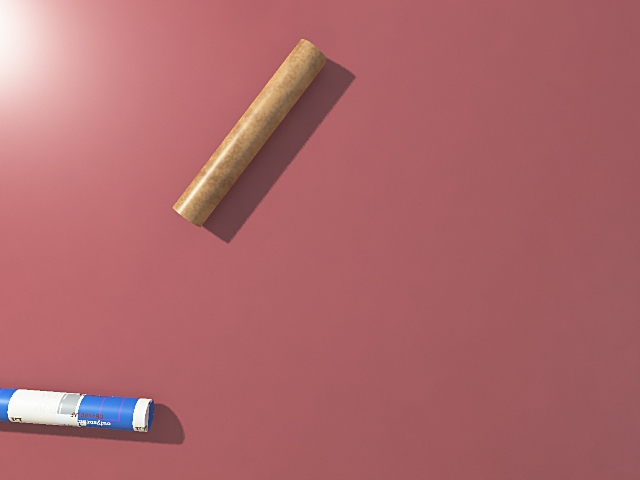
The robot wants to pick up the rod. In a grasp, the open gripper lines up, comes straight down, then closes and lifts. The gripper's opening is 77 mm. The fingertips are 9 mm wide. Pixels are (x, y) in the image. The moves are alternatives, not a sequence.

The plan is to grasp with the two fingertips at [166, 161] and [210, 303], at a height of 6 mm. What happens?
A finger catches its edge, and pushes it aside.

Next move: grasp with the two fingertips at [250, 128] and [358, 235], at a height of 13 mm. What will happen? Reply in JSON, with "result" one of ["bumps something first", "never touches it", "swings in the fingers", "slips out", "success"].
{"result": "bumps something first"}

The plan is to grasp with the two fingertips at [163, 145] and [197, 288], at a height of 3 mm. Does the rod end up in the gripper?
No

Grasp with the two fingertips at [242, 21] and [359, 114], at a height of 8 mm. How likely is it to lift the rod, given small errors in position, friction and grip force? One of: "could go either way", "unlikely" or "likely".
likely

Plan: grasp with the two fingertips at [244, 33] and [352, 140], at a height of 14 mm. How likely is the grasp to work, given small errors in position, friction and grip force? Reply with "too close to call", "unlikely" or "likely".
unlikely

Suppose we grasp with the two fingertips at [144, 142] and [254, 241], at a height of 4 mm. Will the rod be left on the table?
No.
